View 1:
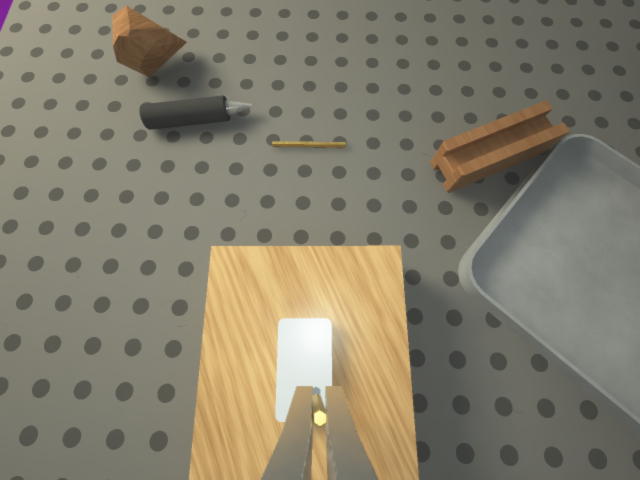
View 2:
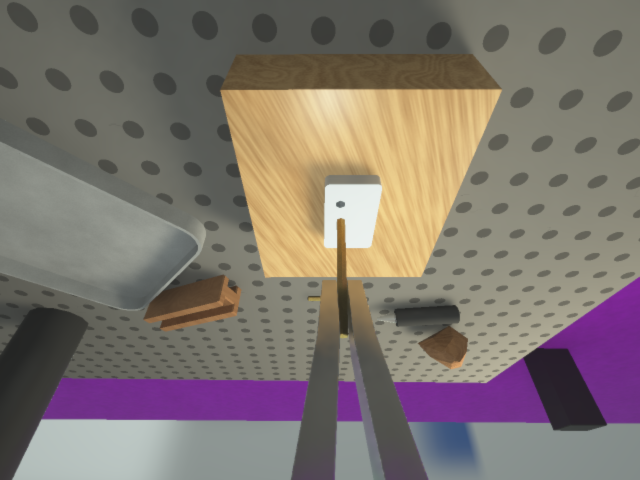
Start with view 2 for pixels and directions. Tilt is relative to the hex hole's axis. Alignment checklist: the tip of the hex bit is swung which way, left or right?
right
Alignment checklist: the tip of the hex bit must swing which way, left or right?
left
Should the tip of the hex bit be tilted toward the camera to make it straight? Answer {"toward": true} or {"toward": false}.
{"toward": false}
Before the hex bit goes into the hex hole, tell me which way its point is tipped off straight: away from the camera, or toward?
Toward
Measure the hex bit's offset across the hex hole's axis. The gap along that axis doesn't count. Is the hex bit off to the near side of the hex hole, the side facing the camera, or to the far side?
near
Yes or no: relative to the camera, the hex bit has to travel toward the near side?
No
